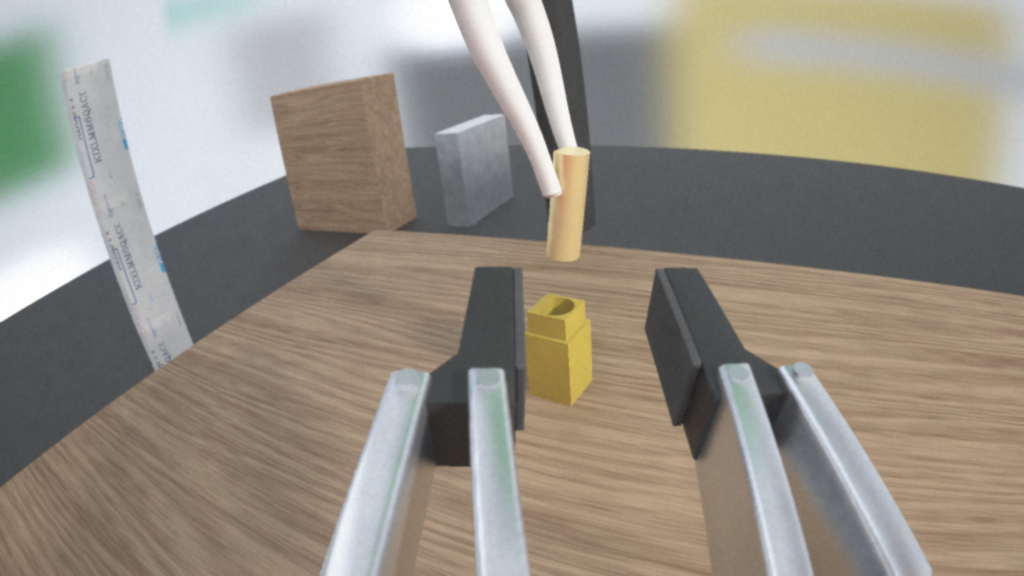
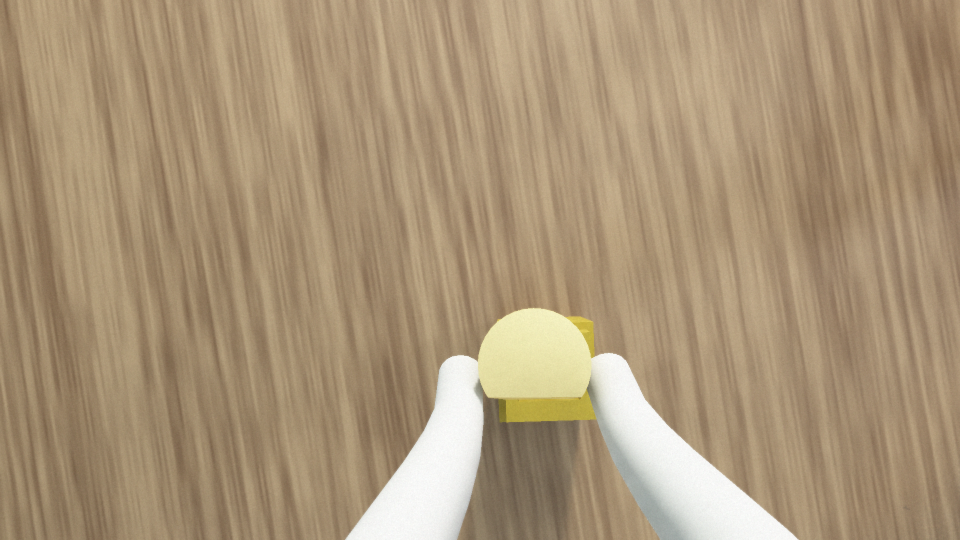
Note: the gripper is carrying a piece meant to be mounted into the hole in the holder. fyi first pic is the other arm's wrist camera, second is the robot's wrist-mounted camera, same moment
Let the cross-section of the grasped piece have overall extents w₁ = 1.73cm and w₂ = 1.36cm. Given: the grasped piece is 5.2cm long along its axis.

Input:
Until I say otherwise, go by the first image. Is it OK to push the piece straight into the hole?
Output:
Not yet. Swing the piece's back end 8.3 deg left and 2.3 deg away from the camera, pivoting on its tip. Shift the piece 4.9 mm left and 1.5 mm towards the camera. Then guide it straight in.
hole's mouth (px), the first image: (555, 306)
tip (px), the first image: (562, 253)
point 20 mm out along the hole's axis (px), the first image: (553, 270)
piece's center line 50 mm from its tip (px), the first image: (570, 154)
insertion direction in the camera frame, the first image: [0.11, 0.89, 0.45]
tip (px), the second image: (537, 376)
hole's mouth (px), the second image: (548, 377)
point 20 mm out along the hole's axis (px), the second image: (553, 387)
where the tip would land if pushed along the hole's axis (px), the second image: (533, 363)
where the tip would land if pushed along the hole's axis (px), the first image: (565, 304)
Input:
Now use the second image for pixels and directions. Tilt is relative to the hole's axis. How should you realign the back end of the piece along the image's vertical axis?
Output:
Tilt it down
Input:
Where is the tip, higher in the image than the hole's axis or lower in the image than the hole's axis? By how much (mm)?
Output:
higher, 3.4 mm
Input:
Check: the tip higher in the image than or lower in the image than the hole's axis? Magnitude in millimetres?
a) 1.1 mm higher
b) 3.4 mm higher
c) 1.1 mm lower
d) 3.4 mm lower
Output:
b
